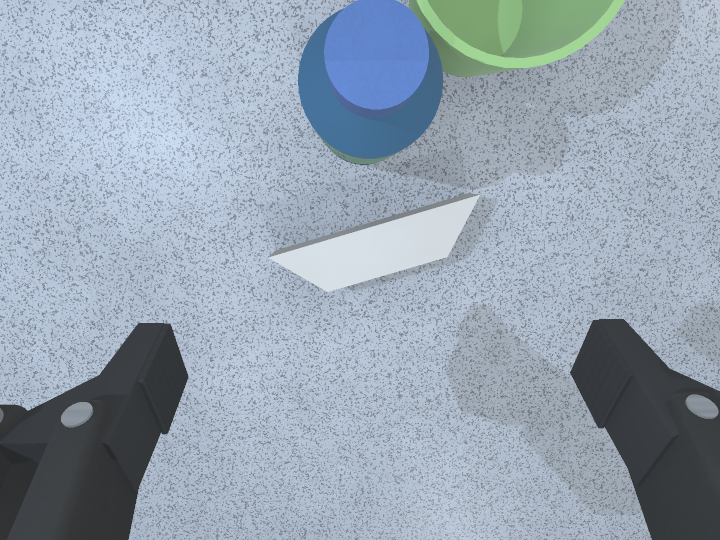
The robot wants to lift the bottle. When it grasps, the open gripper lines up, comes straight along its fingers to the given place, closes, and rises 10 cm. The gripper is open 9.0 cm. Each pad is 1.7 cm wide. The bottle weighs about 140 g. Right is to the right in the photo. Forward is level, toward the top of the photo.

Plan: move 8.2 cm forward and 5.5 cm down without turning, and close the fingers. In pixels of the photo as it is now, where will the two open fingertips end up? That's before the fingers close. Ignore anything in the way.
(227, 31) and (517, 32)

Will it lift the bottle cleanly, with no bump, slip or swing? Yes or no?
Yes
